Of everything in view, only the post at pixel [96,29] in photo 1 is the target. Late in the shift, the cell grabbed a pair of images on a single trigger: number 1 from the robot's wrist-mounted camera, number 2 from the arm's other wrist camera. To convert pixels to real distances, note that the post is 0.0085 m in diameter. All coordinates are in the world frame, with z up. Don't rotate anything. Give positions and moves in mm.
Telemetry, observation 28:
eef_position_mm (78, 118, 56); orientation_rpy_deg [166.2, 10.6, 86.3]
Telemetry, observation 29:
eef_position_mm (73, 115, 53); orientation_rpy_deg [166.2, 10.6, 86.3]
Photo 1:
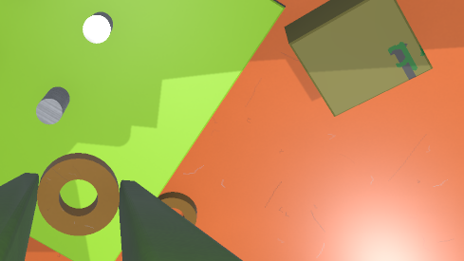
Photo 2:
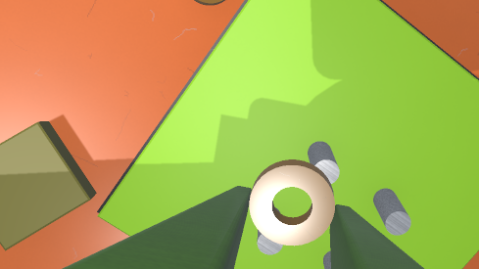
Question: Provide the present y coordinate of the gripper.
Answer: 115
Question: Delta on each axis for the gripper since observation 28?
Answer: (-5, -3, -3)
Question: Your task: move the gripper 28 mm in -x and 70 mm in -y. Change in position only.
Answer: (-28, -70, 0)
